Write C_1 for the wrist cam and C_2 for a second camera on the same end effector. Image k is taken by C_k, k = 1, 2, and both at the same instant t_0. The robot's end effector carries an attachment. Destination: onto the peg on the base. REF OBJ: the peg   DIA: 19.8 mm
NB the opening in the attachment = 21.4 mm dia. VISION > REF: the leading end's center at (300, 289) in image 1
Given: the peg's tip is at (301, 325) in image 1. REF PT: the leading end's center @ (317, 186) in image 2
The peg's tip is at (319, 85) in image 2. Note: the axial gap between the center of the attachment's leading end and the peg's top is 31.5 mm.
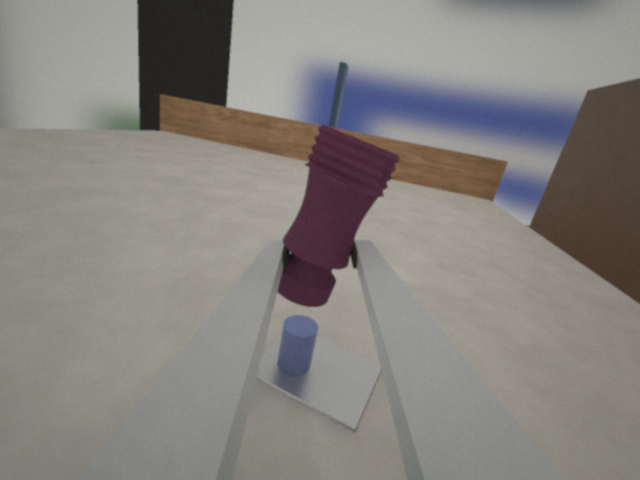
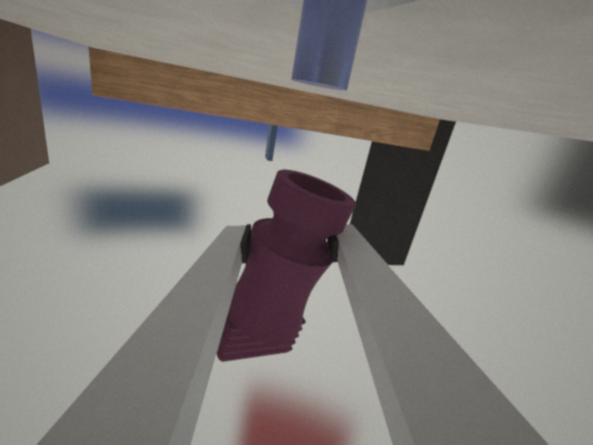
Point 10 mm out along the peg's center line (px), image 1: (303, 310)
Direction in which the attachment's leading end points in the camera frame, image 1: [-0.36, 0.88, 0.32]
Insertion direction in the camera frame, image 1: [-0.18, 0.92, 0.35]
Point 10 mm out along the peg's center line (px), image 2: (313, 115)
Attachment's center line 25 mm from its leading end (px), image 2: (291, 248)
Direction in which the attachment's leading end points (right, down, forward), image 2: [0.36, -0.86, -0.36]
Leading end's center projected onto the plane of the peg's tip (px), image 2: (338, 85)
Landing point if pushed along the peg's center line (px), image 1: (290, 342)

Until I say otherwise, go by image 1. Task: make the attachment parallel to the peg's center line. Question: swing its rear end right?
No

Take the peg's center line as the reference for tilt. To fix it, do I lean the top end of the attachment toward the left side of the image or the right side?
Left side

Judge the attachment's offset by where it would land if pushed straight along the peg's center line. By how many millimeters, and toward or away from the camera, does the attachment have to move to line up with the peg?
16 mm away from the camera.

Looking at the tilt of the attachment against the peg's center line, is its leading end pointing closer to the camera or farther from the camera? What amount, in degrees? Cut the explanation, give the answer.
1 degree closer
